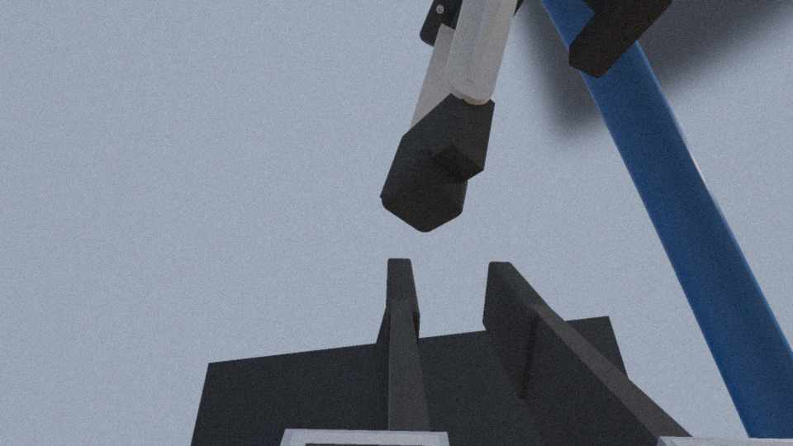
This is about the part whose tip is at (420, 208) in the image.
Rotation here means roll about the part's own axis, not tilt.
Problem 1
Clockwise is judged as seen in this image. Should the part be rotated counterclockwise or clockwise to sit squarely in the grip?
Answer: Counterclockwise
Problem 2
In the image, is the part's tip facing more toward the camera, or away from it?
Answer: Toward
